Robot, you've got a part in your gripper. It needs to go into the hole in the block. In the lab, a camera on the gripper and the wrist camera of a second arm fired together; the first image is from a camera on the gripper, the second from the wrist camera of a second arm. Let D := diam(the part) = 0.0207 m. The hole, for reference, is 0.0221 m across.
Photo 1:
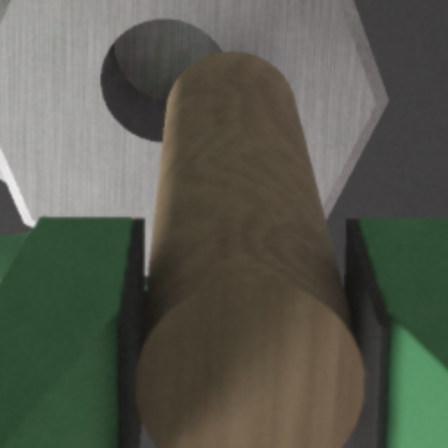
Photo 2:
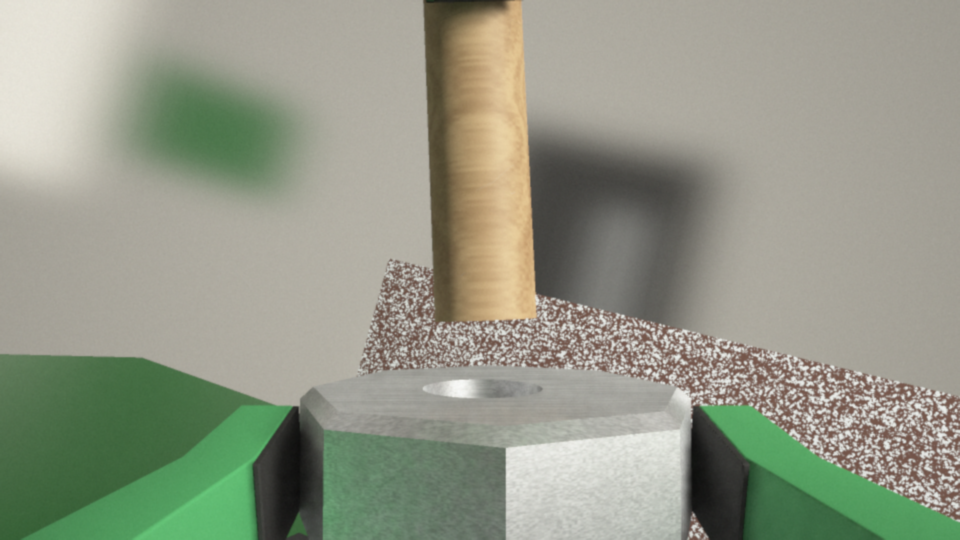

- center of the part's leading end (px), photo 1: (231, 114)
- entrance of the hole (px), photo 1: (165, 81)
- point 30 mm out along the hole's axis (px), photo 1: (150, 150)
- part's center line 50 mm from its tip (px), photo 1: (241, 253)
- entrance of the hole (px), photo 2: (482, 387)
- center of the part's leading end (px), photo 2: (485, 319)
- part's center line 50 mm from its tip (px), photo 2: (475, 80)
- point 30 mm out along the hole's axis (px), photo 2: (482, 226)
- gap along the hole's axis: 0.012 m
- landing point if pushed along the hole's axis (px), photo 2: (485, 379)
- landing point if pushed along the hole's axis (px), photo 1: (232, 89)
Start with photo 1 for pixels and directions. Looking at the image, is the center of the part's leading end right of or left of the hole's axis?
right
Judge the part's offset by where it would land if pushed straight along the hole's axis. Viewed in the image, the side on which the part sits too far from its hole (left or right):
Right
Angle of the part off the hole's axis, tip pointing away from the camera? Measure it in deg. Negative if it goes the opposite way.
2
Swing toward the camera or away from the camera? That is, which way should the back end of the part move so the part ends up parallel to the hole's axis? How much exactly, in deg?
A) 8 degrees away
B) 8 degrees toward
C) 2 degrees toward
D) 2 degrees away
D
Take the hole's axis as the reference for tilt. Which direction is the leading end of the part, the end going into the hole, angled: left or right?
left
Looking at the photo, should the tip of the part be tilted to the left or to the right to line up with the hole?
To the right.
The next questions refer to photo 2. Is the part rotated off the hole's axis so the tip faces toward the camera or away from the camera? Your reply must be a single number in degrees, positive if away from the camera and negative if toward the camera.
-2
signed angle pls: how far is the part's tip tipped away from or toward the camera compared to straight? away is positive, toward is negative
-2°
